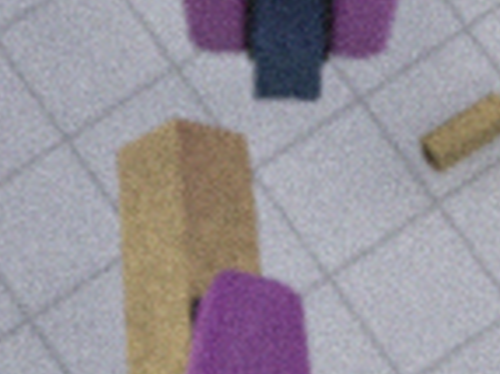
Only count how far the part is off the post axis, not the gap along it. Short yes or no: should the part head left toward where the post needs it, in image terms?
No

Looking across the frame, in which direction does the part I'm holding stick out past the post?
To the left.

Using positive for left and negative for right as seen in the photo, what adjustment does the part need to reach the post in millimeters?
-8.9 mm

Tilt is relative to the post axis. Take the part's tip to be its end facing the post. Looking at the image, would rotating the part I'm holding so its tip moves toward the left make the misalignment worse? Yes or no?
Yes

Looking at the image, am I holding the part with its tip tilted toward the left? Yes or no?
Yes

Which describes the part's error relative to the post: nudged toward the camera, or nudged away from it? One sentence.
It's nudged away from the camera.

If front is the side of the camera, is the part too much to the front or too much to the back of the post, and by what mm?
Too much to the back, 3.3 mm.

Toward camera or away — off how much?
3.3 mm away from the camera.

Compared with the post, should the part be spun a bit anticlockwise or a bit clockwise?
clockwise

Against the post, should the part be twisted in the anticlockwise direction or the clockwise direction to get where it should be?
clockwise

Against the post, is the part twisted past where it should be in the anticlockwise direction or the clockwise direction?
anticlockwise
